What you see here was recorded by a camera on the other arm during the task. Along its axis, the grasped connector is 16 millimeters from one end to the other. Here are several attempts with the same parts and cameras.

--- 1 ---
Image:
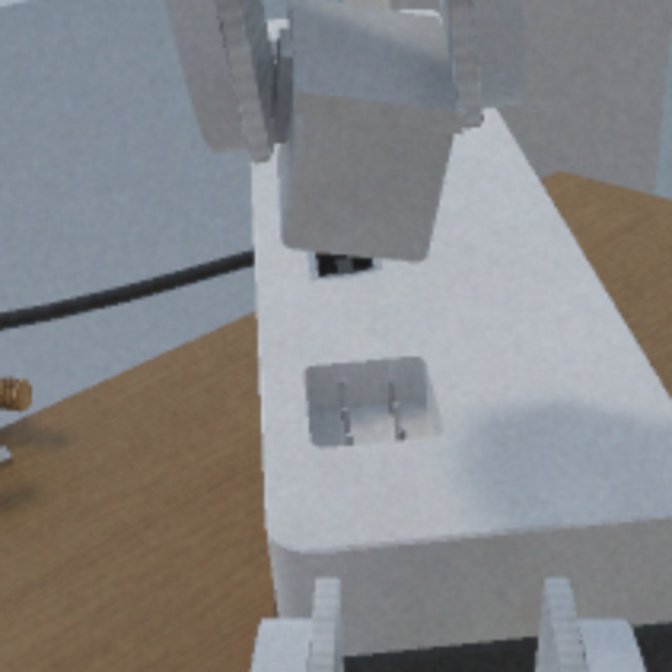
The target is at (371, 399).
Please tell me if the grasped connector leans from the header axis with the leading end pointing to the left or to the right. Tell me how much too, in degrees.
12° left
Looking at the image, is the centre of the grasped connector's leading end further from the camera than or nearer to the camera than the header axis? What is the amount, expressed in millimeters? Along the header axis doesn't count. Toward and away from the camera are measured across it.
1.5 mm nearer
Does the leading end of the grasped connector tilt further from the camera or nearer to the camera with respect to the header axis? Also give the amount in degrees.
9° further
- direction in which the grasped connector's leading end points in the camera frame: [-0.17, 0.66, 0.73]

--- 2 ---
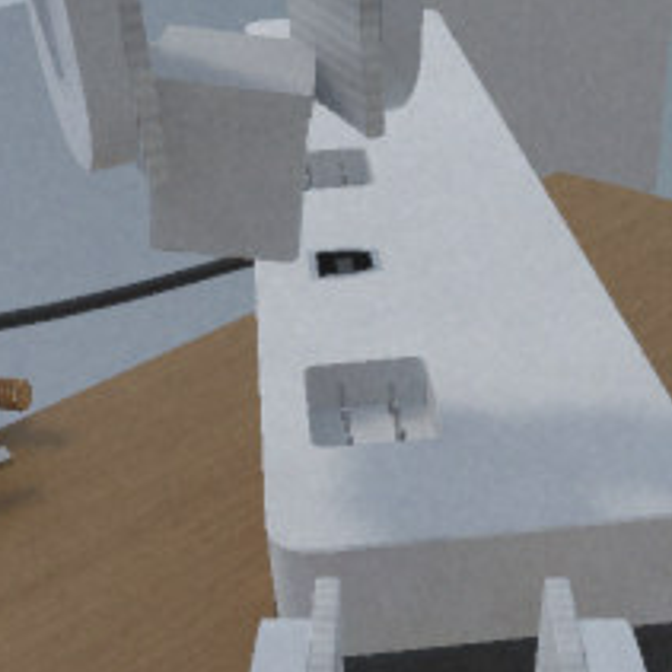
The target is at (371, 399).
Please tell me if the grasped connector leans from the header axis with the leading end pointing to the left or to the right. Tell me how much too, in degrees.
9° left
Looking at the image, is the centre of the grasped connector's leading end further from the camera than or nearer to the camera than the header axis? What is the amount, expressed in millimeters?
0.8 mm nearer
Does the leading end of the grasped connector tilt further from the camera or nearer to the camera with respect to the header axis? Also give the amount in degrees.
1° nearer
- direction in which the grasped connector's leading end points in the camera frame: [-0.12, 0.78, 0.61]

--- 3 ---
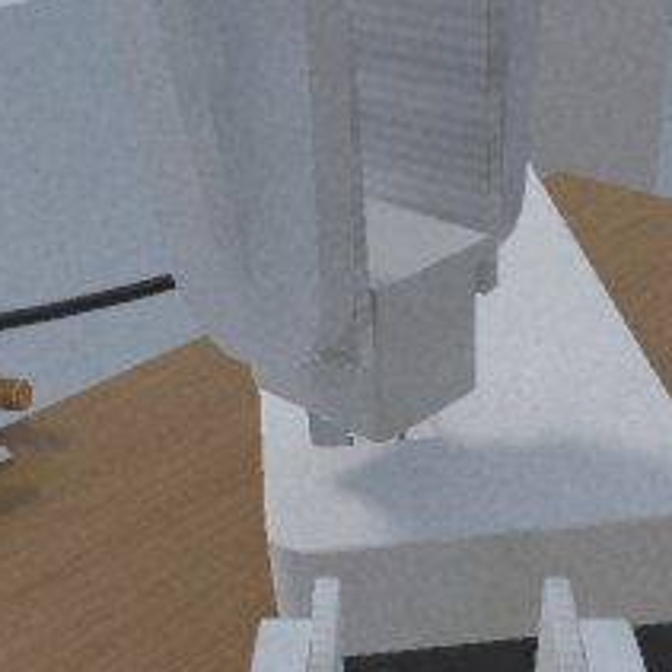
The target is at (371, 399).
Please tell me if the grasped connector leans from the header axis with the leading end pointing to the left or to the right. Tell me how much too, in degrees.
0°
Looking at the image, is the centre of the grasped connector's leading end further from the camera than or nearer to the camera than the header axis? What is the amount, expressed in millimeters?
14.4 mm nearer
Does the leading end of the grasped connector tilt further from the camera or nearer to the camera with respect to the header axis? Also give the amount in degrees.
0°
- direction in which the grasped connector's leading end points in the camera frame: [0.05, 0.77, 0.63]

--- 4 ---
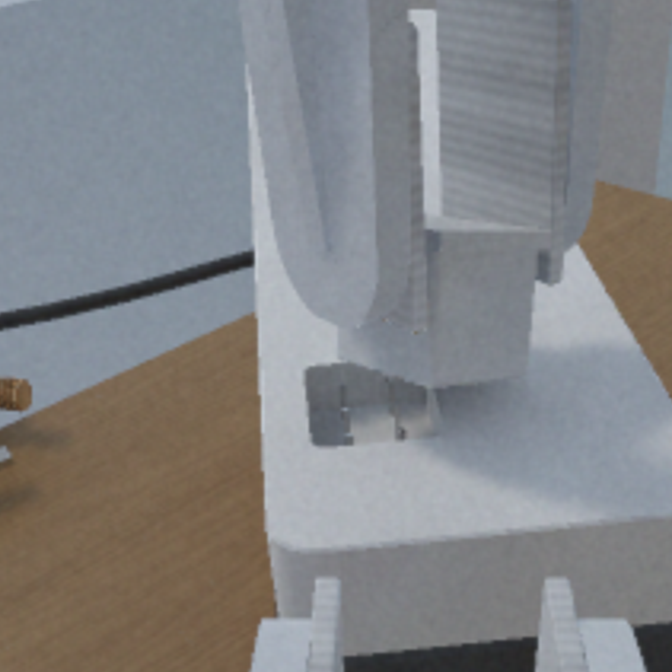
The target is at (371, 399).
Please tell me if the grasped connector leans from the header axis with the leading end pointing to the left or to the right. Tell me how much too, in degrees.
5° left
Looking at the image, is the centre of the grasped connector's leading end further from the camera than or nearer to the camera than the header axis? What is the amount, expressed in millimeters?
0.4 mm further
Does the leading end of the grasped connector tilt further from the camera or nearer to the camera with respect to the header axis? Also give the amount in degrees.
17° nearer
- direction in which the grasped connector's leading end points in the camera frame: [-0.04, 0.93, 0.37]

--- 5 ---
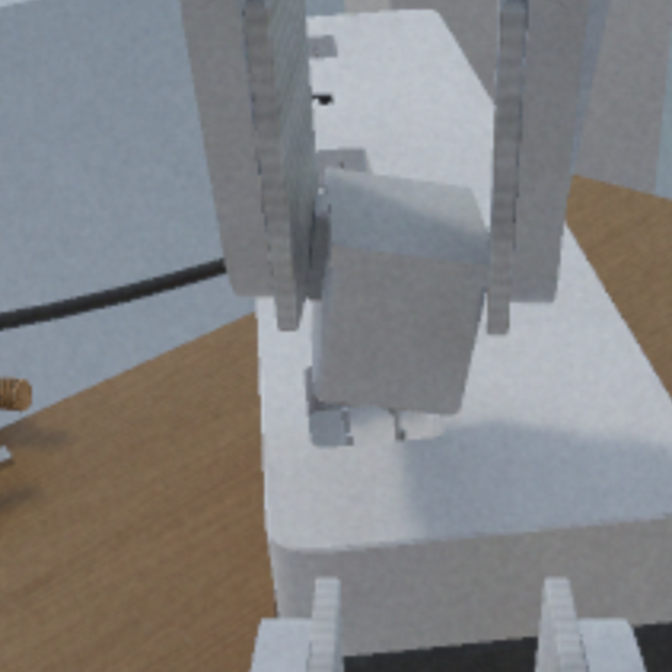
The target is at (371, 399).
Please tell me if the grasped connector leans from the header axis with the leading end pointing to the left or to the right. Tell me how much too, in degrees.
12° left
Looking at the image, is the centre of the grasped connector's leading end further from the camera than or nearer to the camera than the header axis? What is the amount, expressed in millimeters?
11.4 mm nearer
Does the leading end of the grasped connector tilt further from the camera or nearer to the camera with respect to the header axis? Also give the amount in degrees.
1° nearer
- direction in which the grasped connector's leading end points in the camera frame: [-0.16, 0.78, 0.61]

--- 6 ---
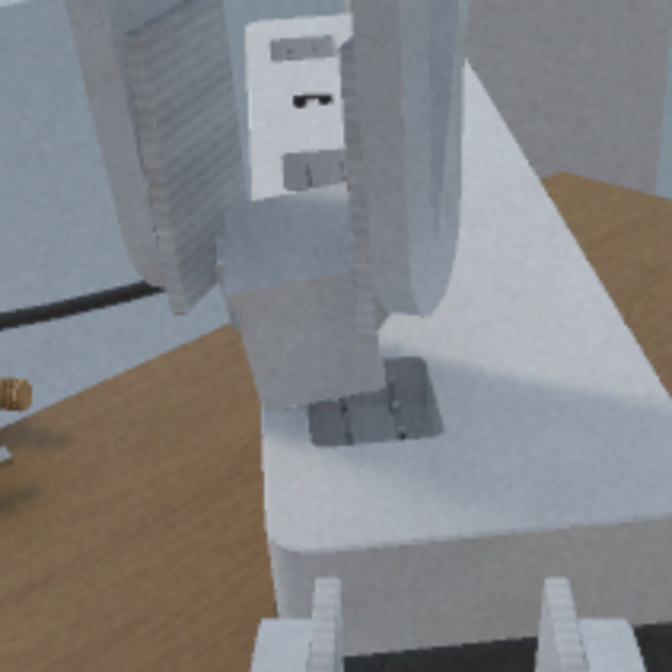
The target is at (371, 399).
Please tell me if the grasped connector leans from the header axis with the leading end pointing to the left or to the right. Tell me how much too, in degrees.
6° right
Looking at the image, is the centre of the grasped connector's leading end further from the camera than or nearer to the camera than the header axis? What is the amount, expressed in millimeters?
6.2 mm further
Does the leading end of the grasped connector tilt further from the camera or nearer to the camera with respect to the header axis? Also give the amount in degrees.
5° further
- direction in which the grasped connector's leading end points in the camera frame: [0.15, 0.70, 0.70]

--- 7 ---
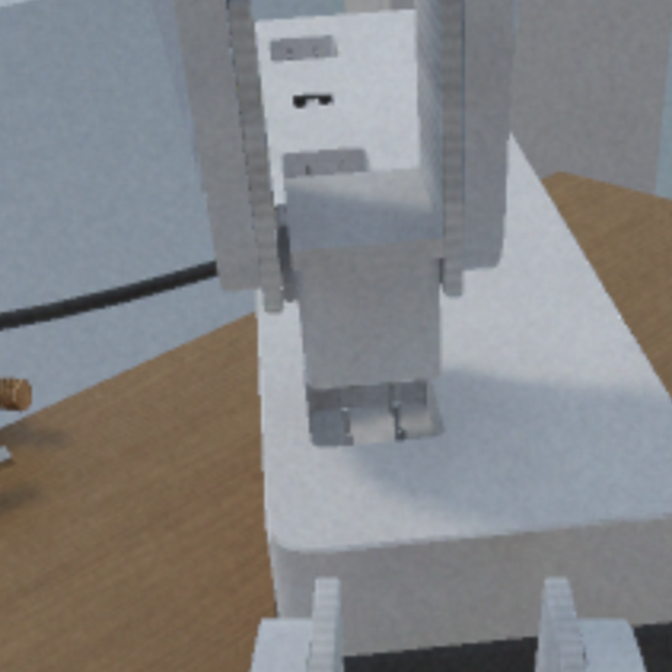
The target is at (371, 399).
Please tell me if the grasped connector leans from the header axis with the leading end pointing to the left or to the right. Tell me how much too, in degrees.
0°
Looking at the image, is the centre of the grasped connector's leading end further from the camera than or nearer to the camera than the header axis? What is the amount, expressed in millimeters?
0.0 mm
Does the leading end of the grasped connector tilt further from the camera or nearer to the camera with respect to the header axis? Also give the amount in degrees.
0°
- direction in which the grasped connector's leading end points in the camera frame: [0.05, 0.77, 0.63]

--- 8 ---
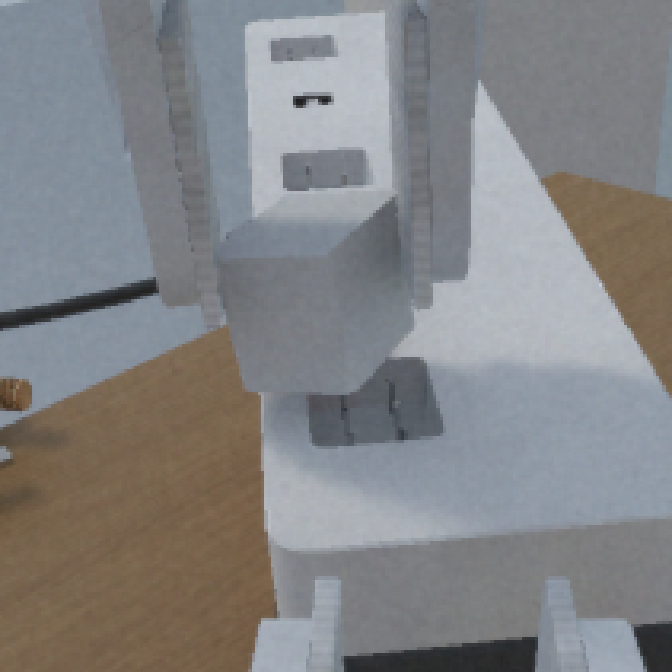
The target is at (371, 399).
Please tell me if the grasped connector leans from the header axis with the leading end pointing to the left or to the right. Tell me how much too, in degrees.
7° right
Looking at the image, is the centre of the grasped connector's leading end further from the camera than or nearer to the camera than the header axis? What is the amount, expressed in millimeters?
3.8 mm further
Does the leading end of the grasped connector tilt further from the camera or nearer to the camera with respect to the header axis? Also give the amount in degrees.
5° nearer
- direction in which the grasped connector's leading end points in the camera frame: [0.17, 0.81, 0.57]
